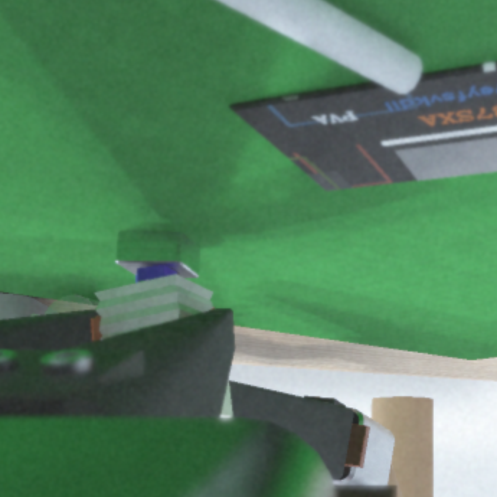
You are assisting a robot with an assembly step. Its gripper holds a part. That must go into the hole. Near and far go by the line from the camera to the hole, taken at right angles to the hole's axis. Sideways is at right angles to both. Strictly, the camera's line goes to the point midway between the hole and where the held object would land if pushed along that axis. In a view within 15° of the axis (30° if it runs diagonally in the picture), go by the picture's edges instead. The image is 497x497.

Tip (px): (154, 271)
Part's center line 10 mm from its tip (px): (157, 307)
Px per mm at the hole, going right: 4.0
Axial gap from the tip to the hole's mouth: 0.9 mm
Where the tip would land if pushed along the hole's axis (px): (154, 268)
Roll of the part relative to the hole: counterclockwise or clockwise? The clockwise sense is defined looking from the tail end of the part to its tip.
Counterclockwise
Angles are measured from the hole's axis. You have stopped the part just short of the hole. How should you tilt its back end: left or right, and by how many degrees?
Left, 8°
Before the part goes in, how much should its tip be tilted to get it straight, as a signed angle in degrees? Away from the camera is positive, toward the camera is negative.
-5°
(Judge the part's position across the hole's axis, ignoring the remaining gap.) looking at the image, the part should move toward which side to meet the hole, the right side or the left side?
the right side
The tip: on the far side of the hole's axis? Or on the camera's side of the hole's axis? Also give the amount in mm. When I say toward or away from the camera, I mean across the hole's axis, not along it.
2.3 mm to the camera's side
